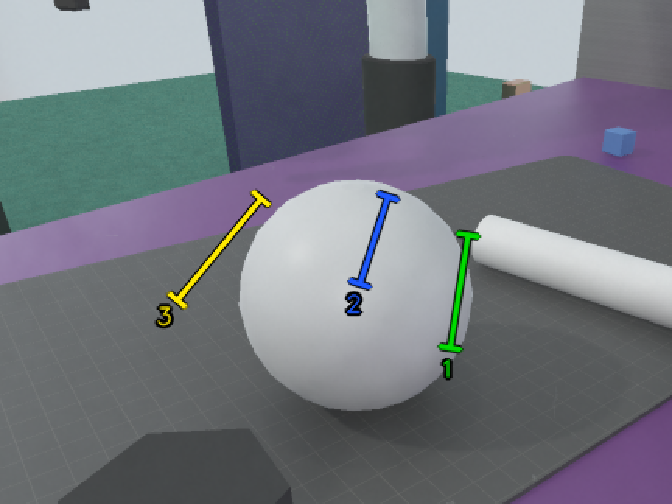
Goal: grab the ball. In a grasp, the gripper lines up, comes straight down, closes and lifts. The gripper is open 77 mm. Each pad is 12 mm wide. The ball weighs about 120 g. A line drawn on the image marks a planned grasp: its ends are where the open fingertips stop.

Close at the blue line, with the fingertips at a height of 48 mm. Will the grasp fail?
Yes.
